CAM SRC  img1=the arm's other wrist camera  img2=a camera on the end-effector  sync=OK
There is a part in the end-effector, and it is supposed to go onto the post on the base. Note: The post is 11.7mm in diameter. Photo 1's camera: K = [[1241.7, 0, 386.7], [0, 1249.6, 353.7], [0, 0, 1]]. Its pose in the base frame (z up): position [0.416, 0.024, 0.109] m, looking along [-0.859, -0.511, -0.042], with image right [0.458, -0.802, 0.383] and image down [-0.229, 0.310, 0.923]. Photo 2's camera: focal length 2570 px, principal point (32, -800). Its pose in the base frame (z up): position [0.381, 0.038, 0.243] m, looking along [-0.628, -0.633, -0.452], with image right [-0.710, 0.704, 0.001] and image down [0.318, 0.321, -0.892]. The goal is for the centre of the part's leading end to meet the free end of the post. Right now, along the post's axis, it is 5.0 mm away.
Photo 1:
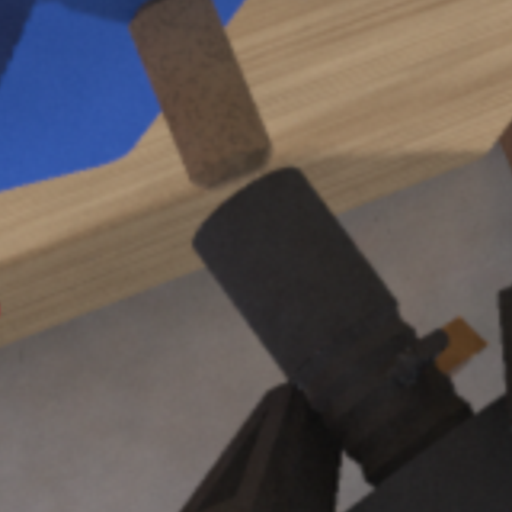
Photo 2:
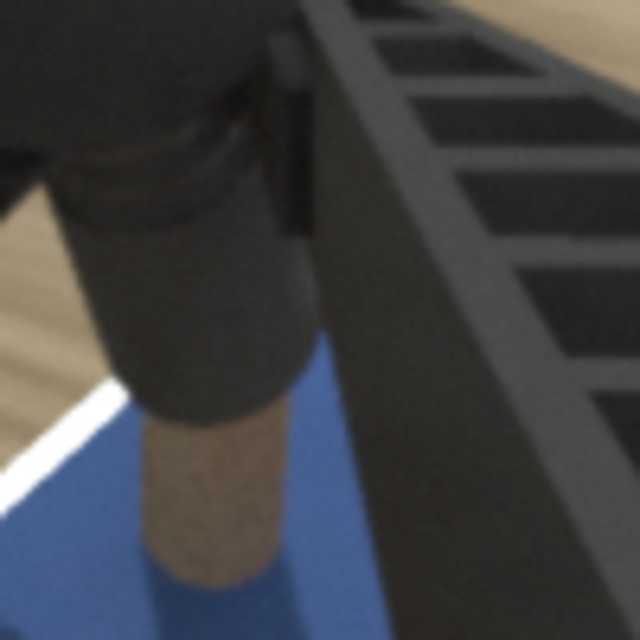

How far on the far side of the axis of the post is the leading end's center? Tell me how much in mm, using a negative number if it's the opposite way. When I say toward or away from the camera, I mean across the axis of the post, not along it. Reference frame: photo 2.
-4.5
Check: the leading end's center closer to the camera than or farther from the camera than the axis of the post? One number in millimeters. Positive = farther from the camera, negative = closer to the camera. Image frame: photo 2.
-4.5
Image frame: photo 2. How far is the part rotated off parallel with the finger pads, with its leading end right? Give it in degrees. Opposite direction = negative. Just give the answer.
15
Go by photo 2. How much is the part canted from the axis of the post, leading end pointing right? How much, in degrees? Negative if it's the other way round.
14
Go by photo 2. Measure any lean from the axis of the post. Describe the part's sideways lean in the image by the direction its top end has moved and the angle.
Left, 14°
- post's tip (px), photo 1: (237, 177)
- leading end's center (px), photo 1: (245, 207)
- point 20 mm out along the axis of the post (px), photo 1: (295, 319)
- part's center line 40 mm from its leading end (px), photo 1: (433, 464)
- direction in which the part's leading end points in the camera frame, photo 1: [-0.59, -0.80, 0.12]
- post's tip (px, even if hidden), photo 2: (220, 325)
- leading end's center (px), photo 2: (213, 329)
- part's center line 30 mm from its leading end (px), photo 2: (120, 48)
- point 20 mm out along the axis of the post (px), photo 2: (229, 139)
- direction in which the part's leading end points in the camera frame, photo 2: [0.25, 0.86, 0.45]
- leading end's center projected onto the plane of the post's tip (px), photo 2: (211, 374)
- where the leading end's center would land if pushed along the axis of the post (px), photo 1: (231, 171)
